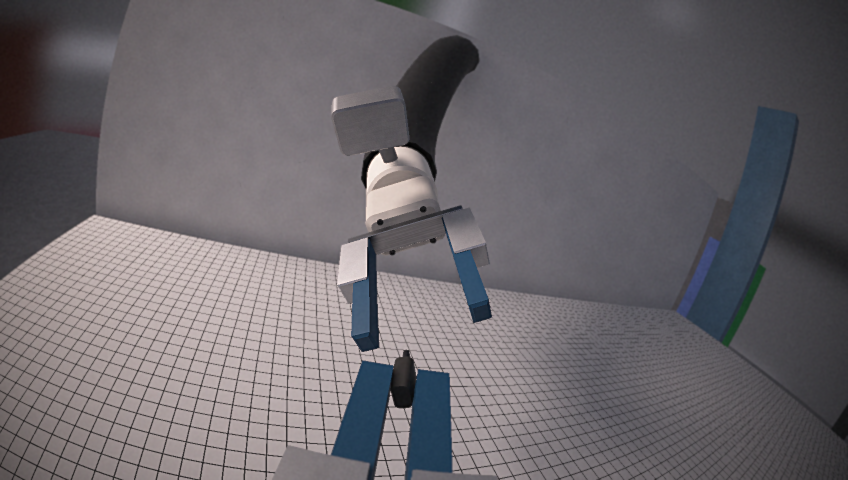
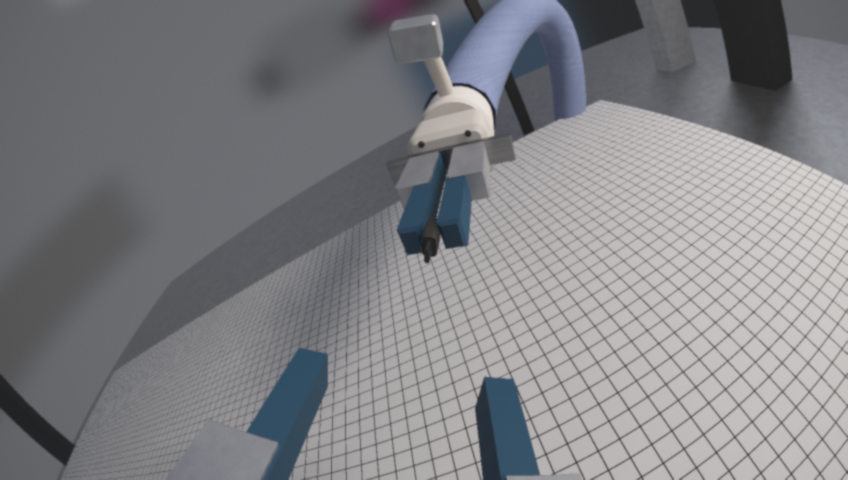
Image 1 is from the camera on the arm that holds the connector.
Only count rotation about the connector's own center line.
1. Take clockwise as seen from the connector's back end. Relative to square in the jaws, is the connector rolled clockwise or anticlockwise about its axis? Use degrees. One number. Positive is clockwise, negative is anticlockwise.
-15
